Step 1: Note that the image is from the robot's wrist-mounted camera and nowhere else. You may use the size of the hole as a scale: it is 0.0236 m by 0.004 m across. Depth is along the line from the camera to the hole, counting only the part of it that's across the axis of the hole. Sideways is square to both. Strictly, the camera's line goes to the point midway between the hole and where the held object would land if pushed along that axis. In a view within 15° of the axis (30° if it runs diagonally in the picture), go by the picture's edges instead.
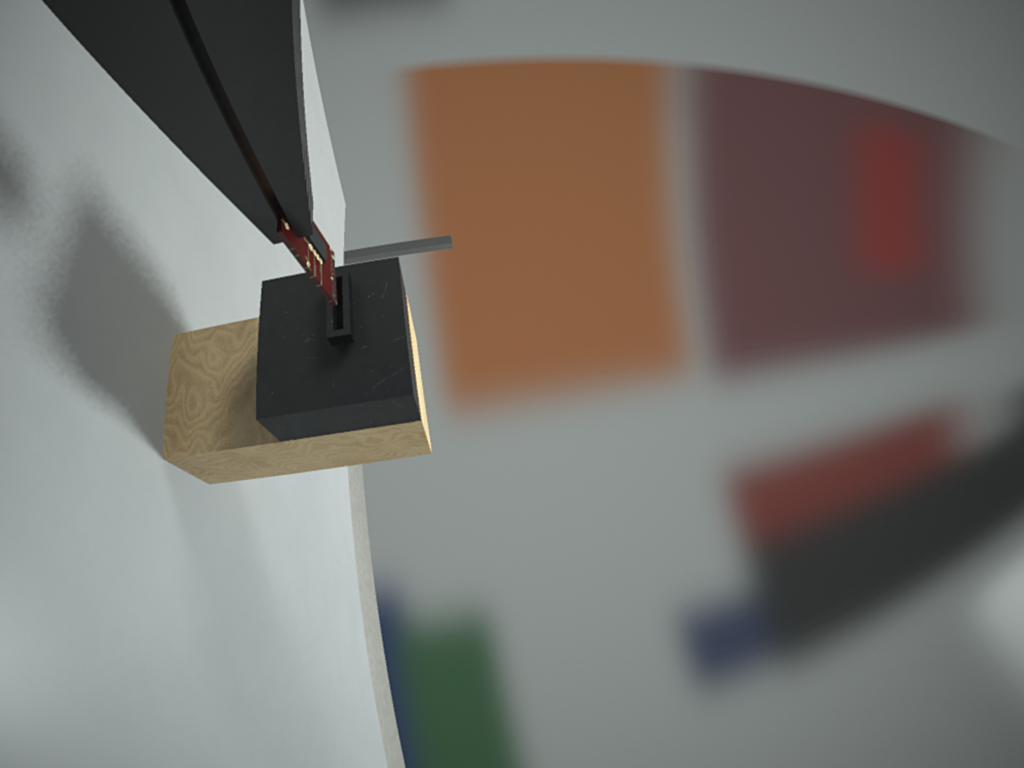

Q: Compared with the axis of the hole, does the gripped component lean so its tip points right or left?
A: right

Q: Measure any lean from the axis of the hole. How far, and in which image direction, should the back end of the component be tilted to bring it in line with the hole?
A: 9° to the right

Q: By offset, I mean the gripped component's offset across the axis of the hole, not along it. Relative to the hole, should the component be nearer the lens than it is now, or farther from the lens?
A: Farther

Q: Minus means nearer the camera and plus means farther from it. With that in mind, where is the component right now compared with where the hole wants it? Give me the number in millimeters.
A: -6.6 mm
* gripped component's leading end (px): [333, 278]
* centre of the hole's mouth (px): [337, 302]
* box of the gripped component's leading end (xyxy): [330, 253, 337, 306]
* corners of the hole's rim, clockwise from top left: [332, 277], [342, 275], [343, 328], [333, 330]
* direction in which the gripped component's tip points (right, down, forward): [0.10, 0.37, 0.93]
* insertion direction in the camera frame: [-0.06, 0.41, 0.91]
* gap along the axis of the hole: 21.5 mm
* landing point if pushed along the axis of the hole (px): [347, 314]
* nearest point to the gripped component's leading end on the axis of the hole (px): [323, 266]
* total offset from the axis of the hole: 6.8 mm
